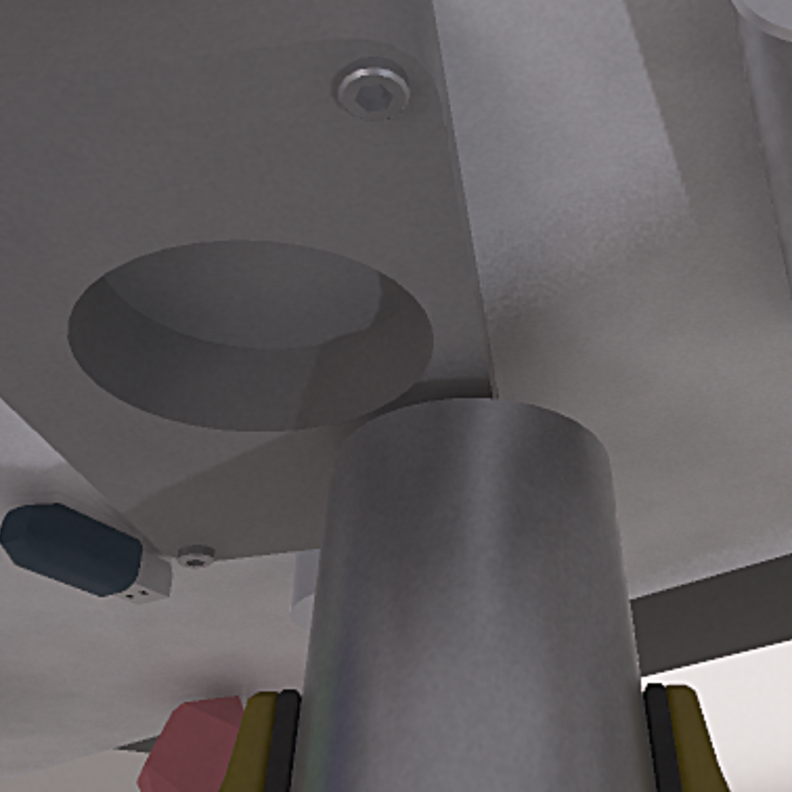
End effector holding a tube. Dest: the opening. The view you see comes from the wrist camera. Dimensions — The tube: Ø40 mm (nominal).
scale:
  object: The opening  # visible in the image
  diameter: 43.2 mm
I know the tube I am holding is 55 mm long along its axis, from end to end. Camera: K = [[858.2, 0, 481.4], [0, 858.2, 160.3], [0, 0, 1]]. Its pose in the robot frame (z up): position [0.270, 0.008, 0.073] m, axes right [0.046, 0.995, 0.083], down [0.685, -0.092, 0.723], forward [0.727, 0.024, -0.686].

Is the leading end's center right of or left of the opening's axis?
Right
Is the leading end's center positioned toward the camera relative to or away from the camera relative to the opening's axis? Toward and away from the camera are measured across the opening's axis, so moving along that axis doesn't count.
Away
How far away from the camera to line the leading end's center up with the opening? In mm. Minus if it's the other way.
-25.4
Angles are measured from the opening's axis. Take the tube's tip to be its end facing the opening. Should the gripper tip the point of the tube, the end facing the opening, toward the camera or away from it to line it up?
Toward the camera
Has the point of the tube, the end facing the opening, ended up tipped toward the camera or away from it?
Away from it
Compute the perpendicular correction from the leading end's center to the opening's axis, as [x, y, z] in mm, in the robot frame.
[-29.1, -24.1, 0.0]
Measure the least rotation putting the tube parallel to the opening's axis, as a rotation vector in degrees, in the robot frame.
[-4, 6, 0]
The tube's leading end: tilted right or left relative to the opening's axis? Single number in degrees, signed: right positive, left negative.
+4
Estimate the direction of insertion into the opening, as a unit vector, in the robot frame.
[0.00, 0.00, -1.00]
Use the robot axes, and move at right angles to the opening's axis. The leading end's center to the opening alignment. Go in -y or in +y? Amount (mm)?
-y, 24.1 mm
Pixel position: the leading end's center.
(470, 477)
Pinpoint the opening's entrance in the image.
(257, 350)
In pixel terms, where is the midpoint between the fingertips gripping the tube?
(472, 697)
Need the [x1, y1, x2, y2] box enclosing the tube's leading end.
[330, 398, 609, 542]
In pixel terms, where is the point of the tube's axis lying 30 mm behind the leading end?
(472, 718)
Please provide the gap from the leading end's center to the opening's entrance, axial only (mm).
6.1 mm
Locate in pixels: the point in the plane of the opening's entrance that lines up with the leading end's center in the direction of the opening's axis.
(467, 437)
